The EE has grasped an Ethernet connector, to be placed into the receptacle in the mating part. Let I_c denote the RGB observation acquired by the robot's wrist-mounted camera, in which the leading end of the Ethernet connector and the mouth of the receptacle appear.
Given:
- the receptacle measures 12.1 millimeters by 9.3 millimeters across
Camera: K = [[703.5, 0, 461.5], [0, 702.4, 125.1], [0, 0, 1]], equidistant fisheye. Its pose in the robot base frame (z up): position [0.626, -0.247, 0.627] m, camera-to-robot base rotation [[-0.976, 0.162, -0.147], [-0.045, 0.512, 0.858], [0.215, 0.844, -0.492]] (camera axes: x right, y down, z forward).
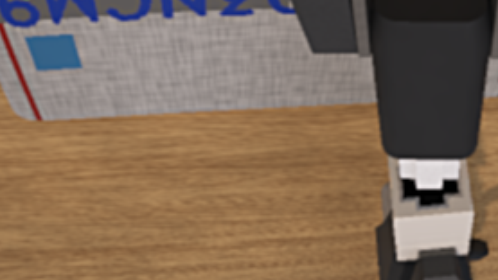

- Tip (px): [429, 164]
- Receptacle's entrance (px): [429, 181]
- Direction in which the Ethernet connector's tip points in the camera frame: [-0.04, 0.50, 0.86]
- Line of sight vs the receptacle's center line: 25.8°
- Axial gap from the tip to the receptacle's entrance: 8.3 mm
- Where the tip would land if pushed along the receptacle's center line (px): [429, 182]
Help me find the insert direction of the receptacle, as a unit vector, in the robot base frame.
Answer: [0.00, 1.00, -0.01]
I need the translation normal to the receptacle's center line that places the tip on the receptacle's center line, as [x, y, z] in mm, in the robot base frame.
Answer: [-0.1, 0.0, -0.1]
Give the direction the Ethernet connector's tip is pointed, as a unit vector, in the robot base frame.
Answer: [0.00, 1.00, -0.01]
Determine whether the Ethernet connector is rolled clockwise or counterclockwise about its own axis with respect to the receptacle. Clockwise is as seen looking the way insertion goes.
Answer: Clockwise
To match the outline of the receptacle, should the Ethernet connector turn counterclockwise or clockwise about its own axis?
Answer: Counterclockwise
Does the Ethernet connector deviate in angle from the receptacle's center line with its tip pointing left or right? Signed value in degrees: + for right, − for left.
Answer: 0.1
